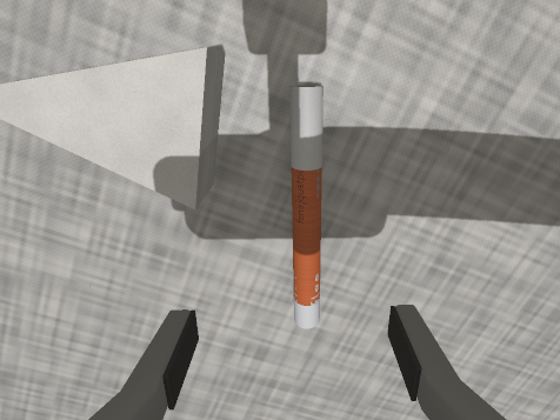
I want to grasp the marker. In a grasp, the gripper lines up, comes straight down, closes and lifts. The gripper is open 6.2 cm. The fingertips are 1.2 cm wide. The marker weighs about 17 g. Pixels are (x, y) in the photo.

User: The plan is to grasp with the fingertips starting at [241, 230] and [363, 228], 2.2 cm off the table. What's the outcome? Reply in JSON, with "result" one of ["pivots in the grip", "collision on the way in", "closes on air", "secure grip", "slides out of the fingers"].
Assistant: {"result": "closes on air"}
